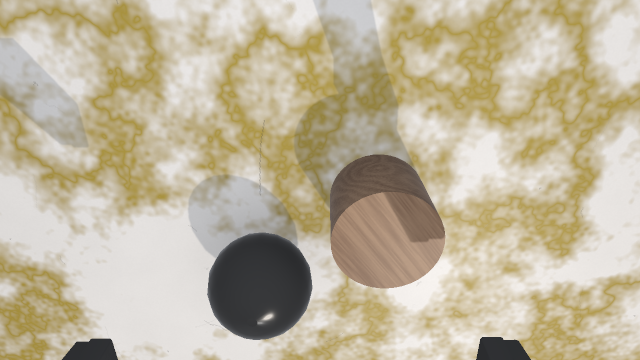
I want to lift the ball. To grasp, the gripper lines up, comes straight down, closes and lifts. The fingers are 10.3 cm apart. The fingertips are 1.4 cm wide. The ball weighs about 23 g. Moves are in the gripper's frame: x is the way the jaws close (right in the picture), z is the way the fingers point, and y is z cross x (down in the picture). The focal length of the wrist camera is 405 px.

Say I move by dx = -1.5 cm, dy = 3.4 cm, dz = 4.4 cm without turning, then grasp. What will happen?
It slips out as the fingers close.

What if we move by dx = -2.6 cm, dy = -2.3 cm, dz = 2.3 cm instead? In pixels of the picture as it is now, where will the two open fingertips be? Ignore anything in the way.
(56, 247) and (377, 245)

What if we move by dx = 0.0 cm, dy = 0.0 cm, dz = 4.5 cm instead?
(172, 264) and (436, 262)
